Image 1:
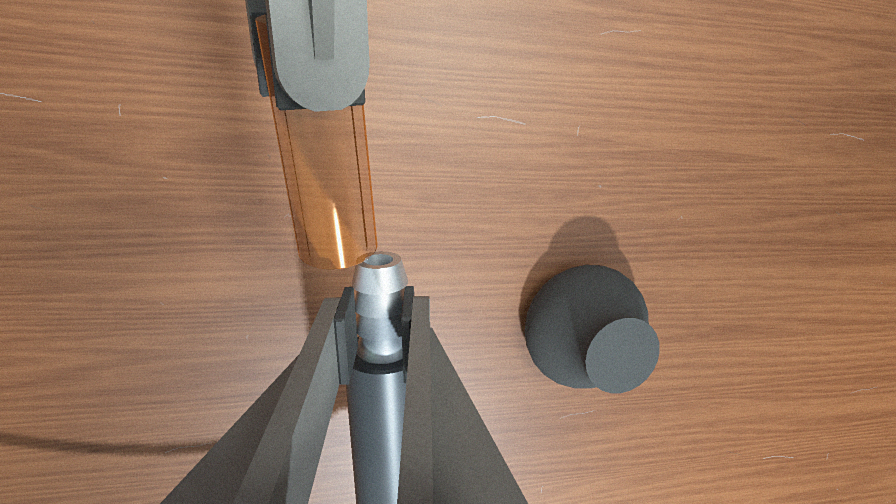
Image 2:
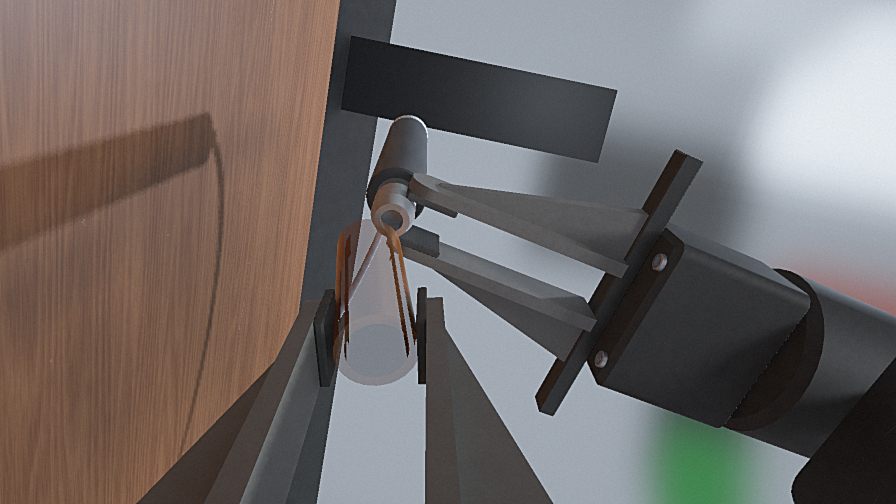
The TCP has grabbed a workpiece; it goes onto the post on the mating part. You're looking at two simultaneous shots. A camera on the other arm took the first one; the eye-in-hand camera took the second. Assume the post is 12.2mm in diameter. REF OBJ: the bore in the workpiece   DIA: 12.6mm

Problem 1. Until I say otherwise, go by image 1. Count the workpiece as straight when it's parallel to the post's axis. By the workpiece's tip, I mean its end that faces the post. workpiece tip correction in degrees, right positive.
-2.4
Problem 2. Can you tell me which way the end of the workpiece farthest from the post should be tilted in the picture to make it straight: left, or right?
Right
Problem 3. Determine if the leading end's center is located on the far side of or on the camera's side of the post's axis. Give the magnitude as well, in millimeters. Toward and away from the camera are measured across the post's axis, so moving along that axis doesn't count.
4 mm to the far side
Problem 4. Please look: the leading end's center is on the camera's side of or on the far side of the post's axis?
far side
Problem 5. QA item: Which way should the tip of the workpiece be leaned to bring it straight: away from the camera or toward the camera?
The tip should be leaned 8.1° toward the camera.
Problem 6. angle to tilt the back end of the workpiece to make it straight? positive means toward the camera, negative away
-8.1°
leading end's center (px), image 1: [338, 249]
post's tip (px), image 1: [378, 259]
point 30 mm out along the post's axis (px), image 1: [371, 116]
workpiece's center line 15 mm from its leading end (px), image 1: [329, 185]
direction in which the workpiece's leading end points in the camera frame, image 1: [0.02, 0.86, 0.51]
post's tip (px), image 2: [391, 220]
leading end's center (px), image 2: [369, 247]
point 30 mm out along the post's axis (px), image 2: [383, 264]
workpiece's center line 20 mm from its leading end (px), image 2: [371, 283]
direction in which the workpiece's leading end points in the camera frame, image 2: [-0.16, -0.44, 0.89]
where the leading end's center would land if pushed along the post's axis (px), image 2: [369, 245]
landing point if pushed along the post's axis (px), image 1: [338, 254]
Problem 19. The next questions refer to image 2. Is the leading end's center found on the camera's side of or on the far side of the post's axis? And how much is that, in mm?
8 mm to the far side
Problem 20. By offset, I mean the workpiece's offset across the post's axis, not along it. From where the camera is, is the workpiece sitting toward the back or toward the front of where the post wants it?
back
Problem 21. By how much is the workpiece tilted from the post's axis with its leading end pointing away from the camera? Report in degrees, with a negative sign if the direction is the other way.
-2.4
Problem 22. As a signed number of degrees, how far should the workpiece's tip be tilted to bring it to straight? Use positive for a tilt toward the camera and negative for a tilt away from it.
-2.4°
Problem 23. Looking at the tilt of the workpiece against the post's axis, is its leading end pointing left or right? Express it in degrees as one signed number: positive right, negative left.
-8.2
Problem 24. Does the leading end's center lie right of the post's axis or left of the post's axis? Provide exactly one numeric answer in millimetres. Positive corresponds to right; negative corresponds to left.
-4
